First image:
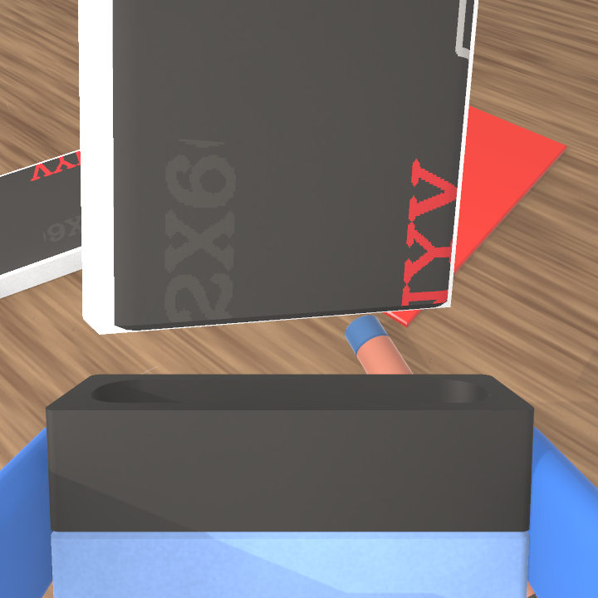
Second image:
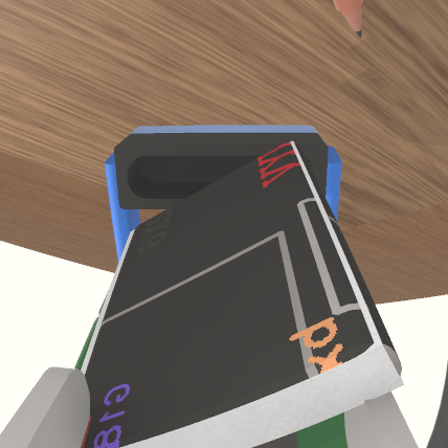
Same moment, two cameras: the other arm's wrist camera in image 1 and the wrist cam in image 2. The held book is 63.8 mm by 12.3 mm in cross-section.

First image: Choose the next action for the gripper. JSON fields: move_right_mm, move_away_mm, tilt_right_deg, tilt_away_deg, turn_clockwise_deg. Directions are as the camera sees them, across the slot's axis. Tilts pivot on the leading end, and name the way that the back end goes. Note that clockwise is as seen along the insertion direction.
{"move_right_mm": 0.2, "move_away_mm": 3.2, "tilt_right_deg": -3, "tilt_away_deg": 4, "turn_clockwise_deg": 30}
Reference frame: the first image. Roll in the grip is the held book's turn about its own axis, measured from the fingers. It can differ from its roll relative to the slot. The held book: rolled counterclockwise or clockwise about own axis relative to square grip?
Counterclockwise
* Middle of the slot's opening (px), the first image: (290, 390)
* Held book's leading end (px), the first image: (289, 311)
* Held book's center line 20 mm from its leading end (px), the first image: (294, 189)
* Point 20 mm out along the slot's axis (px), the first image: (290, 274)
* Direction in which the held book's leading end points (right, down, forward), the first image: [-0.05, 0.98, 0.18]
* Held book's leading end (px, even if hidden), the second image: (217, 199)
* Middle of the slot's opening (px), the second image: (220, 177)
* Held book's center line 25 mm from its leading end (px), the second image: (215, 236)
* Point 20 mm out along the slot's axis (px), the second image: (216, 196)
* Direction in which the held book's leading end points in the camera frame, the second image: [-0.05, -0.41, 0.91]
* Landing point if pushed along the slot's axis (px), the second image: (219, 186)
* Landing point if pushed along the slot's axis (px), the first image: (289, 395)
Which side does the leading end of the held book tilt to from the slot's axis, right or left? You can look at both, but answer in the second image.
Left
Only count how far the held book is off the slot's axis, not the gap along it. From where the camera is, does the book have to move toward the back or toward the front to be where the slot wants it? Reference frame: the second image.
front
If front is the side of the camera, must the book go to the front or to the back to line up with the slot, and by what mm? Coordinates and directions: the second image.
To the front, 3 mm.
